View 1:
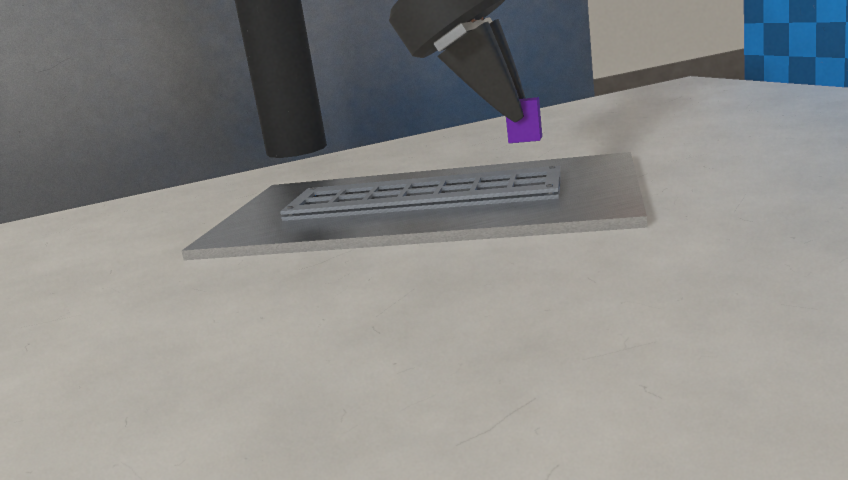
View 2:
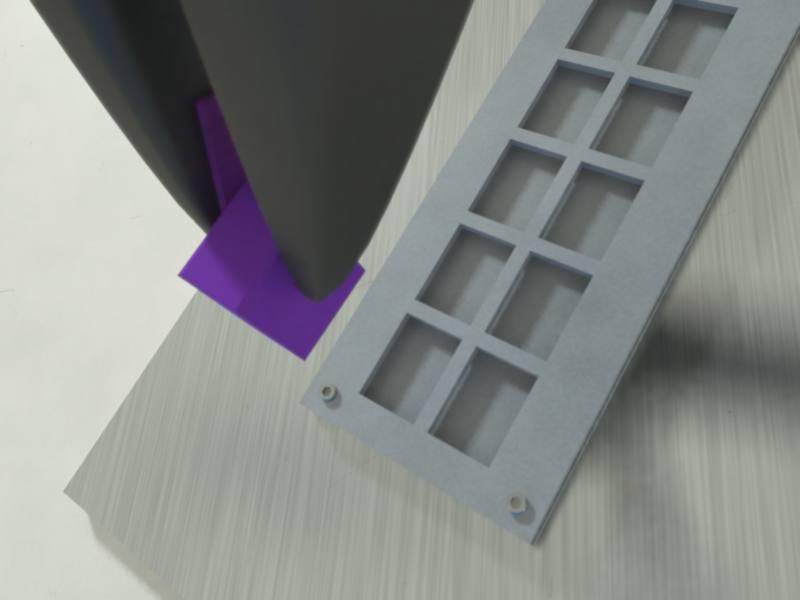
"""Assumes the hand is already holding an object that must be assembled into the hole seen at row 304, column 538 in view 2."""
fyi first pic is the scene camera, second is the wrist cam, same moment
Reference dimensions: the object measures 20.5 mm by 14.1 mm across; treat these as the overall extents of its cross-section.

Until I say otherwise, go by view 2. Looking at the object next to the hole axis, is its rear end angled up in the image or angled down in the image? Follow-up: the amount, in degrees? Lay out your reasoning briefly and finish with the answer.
Leading end at [309, 299]
20 mm back along its center line: [260, 256]
If it were straight, that would be at [257, 254]
The difference has a component of 2.4 px down in the image
At about 5.37 px/mm, that's 2.4 / 5.37 = 0.4 mm
Its rear end leans asin(0.4 / 20) = 1° that way, so its leading end points up in the image
Answer: 1 degree down

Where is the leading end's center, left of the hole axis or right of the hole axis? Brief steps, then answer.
Leading end at [309, 299], hole at [538, 304]
Gap along the axis ≈ 31.2 mm
Pushed straight in, it lands at [367, 351]
Its miss has a component of 172.7 px left
Scale that way ≈ 4.33 px/mm
Offset = 172.7 / 4.33 = 39.9 mm
Answer: left

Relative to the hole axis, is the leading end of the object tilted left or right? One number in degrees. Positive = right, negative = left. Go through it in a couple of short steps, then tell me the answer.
Leading end at [309, 299]
20 mm back along its center line: [260, 256]
If it were straight, that would be at [257, 254]
The difference has a component of 3.3 px right
At about 5.41 px/mm, that's 3.3 / 5.41 = 0.6 mm
Its rear end leans asin(0.6 / 20) = 2° that way, so its leading end points left
Answer: -2

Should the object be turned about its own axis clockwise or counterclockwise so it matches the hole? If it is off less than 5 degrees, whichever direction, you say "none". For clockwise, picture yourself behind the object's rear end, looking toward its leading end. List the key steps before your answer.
Across its leading end, its midline runs from [280, 342] to [337, 258]
Matched to the hole, that would run from [281, 343] to [335, 257]
So it's rolled about 3° clockwise
Answer: none

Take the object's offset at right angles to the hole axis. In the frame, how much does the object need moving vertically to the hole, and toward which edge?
6.5 mm, toward the top edge

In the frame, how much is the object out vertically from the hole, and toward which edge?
6.5 mm, toward the bottom edge
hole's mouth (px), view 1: [494, 178]
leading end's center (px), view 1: [525, 140]
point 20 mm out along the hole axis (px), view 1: [491, 150]
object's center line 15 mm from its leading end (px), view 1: [523, 117]
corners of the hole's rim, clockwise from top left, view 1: [480, 177], [511, 174], [509, 180], [478, 182]
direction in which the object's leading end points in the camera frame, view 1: [0.13, 0.95, 0.27]
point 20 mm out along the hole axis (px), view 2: [523, 265]
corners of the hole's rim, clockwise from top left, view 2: [530, 250], [593, 275], [546, 361], [484, 332]
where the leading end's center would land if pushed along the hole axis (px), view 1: [530, 186]
